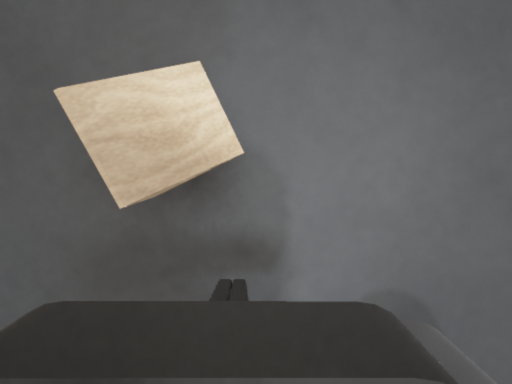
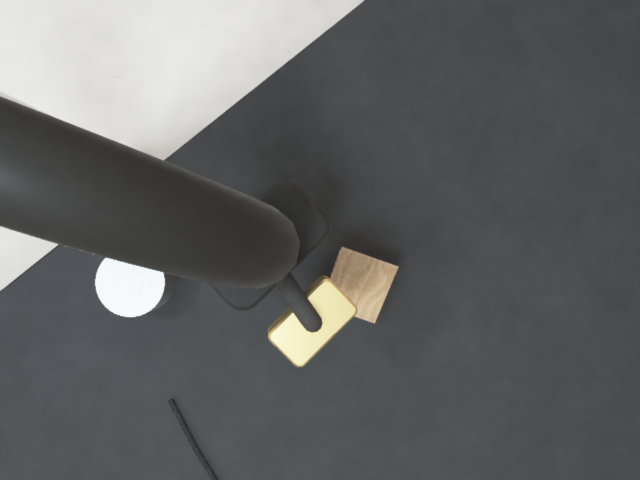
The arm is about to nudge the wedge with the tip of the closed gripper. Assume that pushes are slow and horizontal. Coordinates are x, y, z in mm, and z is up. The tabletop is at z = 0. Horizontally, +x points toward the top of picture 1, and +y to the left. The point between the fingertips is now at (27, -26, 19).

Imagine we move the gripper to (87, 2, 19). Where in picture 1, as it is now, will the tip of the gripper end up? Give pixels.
(168, 166)

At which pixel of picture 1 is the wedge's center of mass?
(155, 135)

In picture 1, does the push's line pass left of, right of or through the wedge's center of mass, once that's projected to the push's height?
Through it

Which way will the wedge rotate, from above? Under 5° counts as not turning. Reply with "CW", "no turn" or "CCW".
no turn
